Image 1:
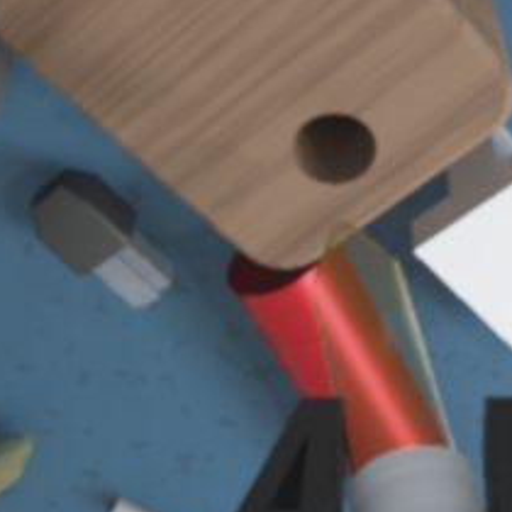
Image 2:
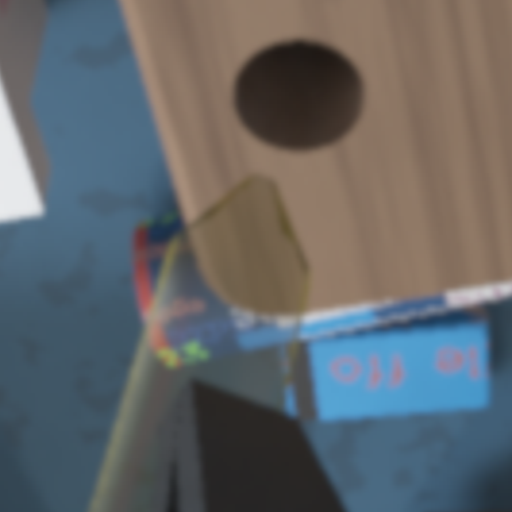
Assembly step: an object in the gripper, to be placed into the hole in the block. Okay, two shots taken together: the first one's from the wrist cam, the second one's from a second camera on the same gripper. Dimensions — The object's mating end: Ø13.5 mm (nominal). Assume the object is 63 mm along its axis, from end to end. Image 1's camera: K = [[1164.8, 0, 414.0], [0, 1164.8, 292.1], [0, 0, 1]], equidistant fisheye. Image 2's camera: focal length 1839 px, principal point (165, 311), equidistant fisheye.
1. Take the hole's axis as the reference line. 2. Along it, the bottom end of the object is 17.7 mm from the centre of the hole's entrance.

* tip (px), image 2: (260, 187)
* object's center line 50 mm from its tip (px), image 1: (409, 486)

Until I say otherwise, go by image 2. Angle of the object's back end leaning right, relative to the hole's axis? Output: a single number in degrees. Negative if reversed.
-9
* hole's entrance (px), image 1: (334, 149)
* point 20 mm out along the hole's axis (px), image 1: (334, 218)

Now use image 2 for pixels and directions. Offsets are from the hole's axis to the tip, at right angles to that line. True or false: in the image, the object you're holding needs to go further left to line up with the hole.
False

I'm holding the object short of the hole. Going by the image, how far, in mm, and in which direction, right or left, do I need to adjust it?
4 mm, right

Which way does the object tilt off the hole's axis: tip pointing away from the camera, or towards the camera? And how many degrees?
towards, 6°
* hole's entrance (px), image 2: (298, 96)
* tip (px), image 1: (342, 229)
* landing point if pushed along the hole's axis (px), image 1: (341, 168)

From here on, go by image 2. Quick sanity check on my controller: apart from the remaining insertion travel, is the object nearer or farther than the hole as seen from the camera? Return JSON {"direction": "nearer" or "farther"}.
{"direction": "nearer"}

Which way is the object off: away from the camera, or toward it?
toward
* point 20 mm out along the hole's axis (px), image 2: (299, 207)
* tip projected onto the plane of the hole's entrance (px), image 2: (262, 90)
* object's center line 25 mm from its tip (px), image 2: (212, 370)
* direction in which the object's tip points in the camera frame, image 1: [-0.21, -0.68, 0.70]
